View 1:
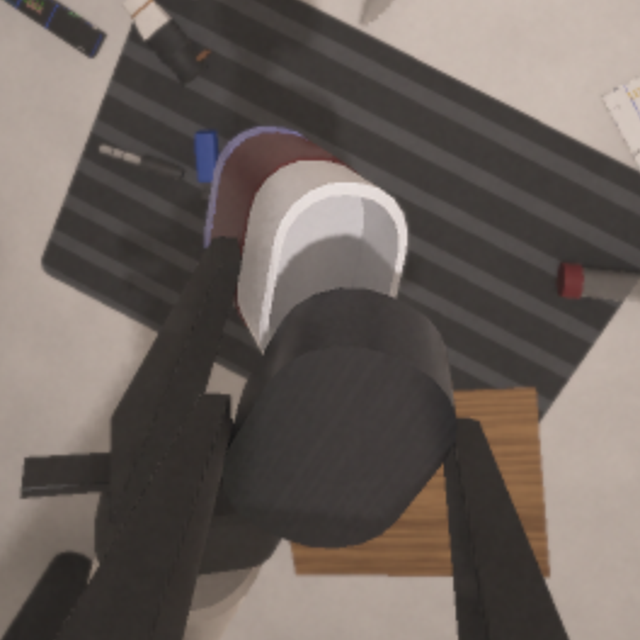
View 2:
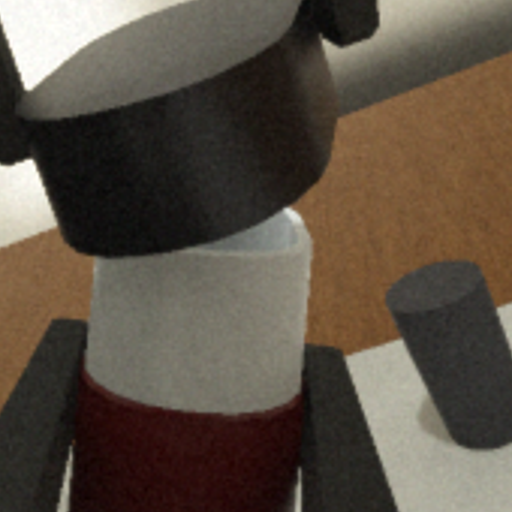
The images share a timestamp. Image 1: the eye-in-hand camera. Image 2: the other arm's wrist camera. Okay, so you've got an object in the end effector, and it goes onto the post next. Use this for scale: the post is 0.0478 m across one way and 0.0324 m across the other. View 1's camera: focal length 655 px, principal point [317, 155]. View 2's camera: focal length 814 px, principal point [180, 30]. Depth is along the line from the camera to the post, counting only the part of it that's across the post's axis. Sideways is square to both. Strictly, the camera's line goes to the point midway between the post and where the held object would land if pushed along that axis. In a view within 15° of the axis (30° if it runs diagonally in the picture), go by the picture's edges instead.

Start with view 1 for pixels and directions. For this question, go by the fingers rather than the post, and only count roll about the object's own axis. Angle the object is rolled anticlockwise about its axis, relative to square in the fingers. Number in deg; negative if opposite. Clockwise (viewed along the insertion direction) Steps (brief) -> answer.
Across its leading end, its midline runs from [262, 353] to [415, 421]
Square in the fingers, that would run from [255, 379] to [425, 395]
So it's rolled about 23° clockwise
Answer: -23

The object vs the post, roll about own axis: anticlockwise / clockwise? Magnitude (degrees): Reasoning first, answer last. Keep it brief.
Across its leading end, its midline runs from [262, 353] to [415, 421]
Matched to the post, that would run from [256, 368] to [422, 406]
So it's rolled about 14° clockwise
Answer: 14° clockwise

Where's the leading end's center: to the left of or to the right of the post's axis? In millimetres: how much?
12.8 mm left

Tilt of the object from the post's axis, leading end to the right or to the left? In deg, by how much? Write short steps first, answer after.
Leading end at [339, 387]
10 mm back along its center line: [337, 423]
If it were straight, that would be at [358, 415]
The difference has a component of 22.3 px to the left
At about 5.14 px/mm, that's 22.3 / 5.14 = 4.3 mm
Its back end leans asin(4.3 / 10) = 25° that way, so its leading end points to the right
Answer: 25° right

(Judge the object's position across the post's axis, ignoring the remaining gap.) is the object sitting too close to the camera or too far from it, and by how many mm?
too far from the camera, 12.6 mm

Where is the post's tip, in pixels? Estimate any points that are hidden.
[335, 285]

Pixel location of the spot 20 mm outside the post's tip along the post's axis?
[372, 326]

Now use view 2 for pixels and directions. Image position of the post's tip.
[205, 217]

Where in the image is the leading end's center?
[209, 157]

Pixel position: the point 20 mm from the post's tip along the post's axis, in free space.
[216, 94]

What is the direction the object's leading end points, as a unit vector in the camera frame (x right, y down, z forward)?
[0.31, 0.93, 0.20]

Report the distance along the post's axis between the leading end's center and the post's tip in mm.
12.1 mm

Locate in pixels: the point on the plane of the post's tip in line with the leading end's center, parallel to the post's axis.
[202, 243]

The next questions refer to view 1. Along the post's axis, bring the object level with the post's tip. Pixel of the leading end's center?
[320, 358]
